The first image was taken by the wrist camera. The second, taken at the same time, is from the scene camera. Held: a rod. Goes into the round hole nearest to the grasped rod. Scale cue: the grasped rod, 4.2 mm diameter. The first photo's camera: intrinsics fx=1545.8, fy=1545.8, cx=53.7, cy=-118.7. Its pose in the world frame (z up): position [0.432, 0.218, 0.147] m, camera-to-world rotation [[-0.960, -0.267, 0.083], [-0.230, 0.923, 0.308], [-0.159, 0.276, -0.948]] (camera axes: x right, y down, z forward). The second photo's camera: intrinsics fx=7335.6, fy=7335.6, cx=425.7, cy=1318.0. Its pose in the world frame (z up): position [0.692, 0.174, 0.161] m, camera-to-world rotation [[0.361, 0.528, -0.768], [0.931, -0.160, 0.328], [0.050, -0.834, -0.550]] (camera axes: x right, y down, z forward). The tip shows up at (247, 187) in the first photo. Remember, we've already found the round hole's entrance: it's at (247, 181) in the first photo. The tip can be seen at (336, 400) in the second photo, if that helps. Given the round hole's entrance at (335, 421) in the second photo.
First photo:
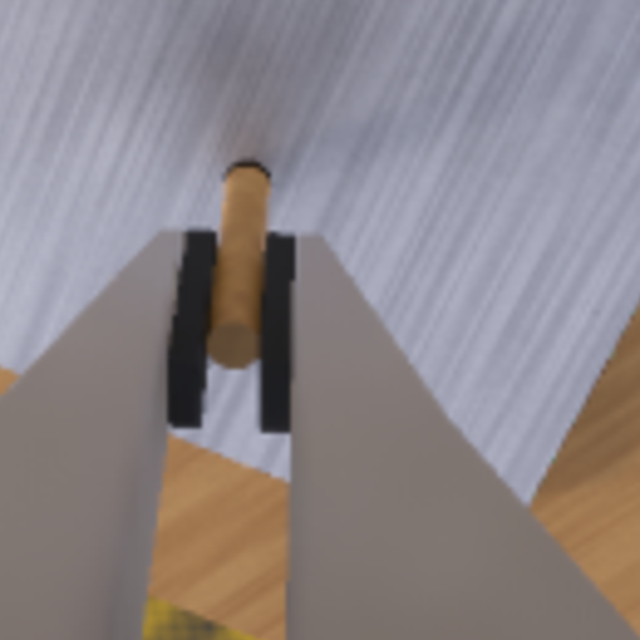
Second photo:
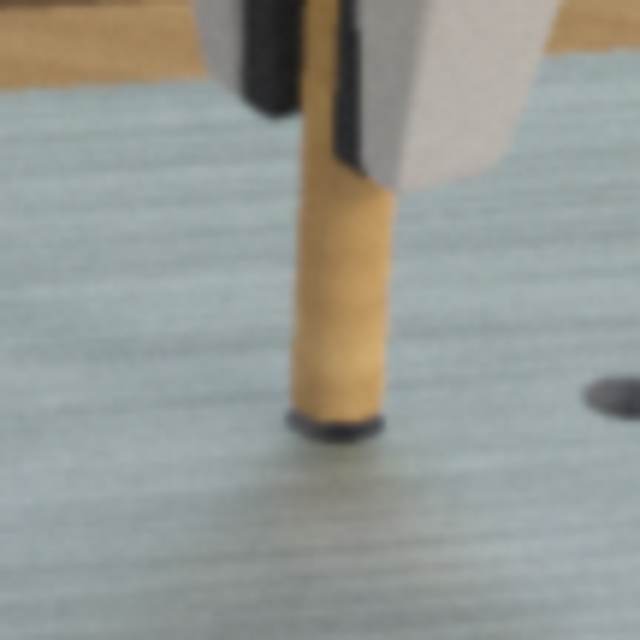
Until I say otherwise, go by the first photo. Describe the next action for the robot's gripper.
It's lined up and straight, so guide it straight in.
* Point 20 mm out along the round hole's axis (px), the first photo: (237, 295)
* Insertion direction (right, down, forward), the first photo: [0.16, -0.28, 0.95]
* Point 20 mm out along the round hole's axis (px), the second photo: (355, 1)
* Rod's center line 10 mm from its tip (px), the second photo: (346, 193)
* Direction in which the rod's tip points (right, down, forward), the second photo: [-0.05, 0.83, 0.55]
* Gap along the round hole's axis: 1.0 mm
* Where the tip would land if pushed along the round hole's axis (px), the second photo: (335, 421)
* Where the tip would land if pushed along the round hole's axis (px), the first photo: (247, 181)
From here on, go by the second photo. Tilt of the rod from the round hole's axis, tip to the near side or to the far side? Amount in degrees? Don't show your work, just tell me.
0 degrees
